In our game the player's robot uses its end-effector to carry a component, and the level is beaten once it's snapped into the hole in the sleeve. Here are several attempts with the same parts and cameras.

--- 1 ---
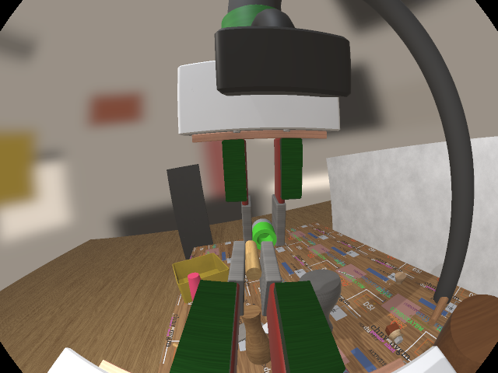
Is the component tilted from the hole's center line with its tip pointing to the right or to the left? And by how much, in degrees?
Left, 2°
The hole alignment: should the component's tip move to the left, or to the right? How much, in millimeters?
Right, 11 mm
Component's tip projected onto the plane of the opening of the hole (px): (250, 240)
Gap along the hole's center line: 9 mm

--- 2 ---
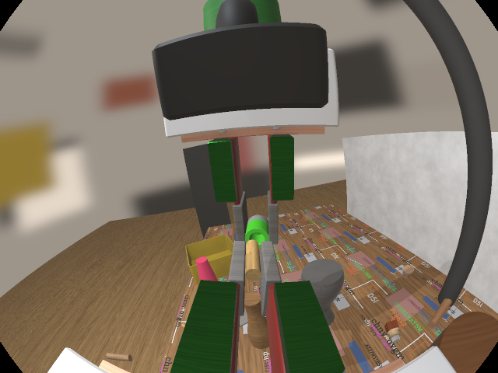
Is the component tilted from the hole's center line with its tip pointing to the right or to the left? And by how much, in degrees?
Left, 4°
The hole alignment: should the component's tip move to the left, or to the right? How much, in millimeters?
Right, 3 mm
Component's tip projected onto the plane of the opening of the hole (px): (253, 237)
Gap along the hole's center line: 10 mm

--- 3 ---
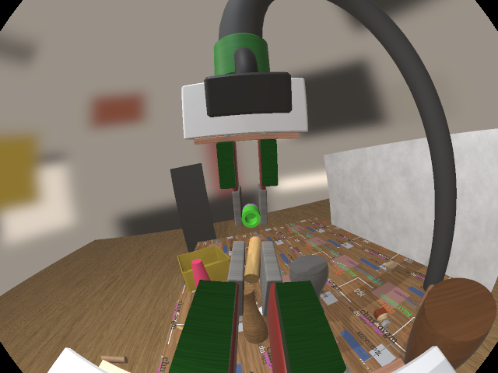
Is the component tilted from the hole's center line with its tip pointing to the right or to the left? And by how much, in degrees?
Right, 6°
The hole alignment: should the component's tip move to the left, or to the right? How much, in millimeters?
Left, 3 mm
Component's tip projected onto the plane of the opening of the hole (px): (254, 215)
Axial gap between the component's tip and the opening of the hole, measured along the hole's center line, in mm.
Unclear at this size: probably 46 to 65 mm. A closer look would help.
